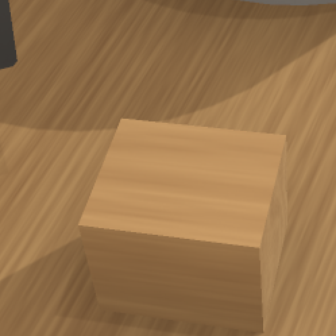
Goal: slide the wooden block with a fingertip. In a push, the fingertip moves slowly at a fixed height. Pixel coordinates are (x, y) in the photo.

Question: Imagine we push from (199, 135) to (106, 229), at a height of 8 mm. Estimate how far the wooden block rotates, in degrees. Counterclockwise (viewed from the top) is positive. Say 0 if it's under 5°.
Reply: 38
